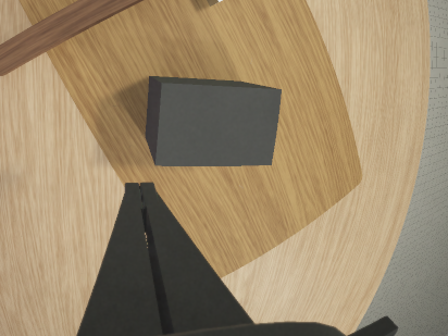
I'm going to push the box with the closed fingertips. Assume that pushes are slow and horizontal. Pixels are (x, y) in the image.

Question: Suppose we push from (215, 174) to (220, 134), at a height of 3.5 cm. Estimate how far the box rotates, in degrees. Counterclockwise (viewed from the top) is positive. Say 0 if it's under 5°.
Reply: 9
